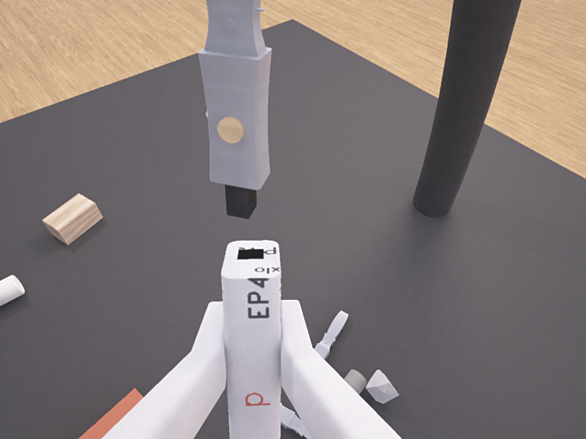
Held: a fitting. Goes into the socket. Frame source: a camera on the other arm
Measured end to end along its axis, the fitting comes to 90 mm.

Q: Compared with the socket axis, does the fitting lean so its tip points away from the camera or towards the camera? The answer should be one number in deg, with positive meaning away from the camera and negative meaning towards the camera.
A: 19

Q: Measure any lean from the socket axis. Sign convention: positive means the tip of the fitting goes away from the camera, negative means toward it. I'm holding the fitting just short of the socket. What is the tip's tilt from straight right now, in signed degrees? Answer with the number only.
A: 19

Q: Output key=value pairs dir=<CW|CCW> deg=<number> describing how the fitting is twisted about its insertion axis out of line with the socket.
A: dir=CW deg=17

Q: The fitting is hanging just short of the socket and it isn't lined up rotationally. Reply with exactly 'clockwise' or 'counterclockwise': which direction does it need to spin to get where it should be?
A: counterclockwise

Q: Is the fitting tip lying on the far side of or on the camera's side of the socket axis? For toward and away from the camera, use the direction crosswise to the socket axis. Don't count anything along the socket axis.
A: far side

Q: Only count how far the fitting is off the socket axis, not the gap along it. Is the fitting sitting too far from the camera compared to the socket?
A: Yes

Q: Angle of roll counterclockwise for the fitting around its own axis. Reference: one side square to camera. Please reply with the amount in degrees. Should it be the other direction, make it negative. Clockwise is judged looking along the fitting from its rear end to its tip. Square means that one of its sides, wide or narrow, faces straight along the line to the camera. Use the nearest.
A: -21

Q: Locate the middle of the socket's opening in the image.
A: (250, 254)

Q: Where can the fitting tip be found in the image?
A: (242, 211)

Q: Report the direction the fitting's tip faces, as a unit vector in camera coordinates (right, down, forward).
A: [-0.05, 0.79, 0.61]

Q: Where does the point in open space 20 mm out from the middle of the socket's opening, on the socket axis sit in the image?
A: (249, 187)

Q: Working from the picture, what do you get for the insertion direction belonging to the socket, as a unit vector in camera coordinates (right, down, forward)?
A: [-0.01, 0.95, 0.32]

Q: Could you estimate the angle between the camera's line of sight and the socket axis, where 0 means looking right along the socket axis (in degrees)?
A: 66°

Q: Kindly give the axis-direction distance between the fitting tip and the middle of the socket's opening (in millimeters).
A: 12 mm

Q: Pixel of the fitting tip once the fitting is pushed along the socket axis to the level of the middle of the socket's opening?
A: (243, 249)

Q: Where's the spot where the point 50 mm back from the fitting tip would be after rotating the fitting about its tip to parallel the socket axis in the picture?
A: (235, 19)
